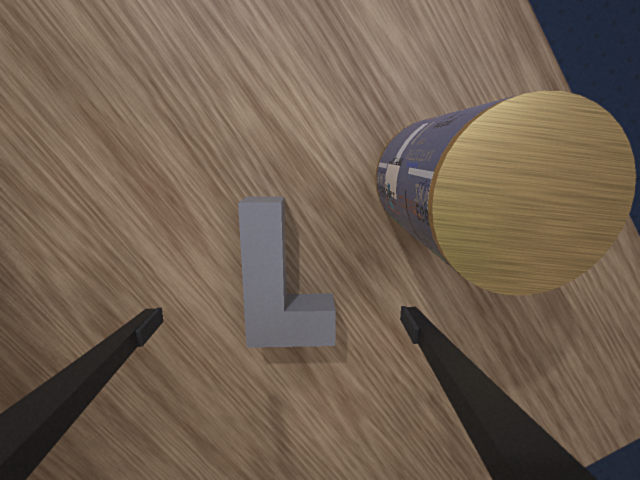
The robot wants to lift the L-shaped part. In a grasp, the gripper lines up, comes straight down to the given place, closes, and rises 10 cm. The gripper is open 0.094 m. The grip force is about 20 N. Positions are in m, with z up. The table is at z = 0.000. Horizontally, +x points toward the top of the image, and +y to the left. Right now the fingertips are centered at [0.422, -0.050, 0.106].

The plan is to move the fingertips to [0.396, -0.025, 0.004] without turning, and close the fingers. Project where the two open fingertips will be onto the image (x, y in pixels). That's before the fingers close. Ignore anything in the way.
[190, 282] and [326, 281]

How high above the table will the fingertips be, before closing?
0.004 m

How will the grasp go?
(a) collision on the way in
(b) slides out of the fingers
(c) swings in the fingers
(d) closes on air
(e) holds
e
